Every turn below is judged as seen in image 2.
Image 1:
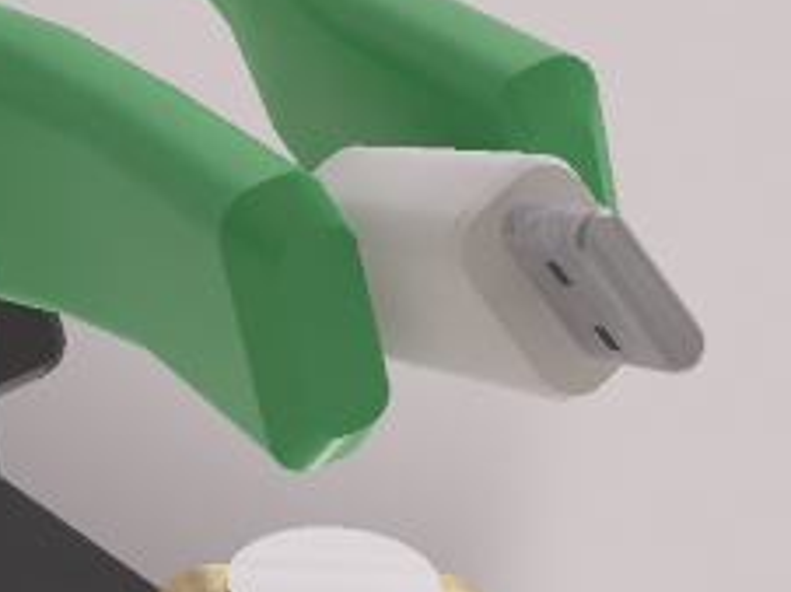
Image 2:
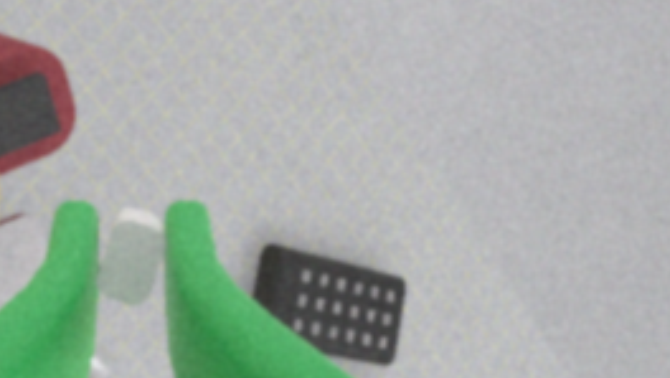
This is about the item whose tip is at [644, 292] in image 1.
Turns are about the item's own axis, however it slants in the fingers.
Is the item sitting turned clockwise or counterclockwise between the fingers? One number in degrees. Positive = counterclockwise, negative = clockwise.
-18

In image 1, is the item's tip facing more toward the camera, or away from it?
toward
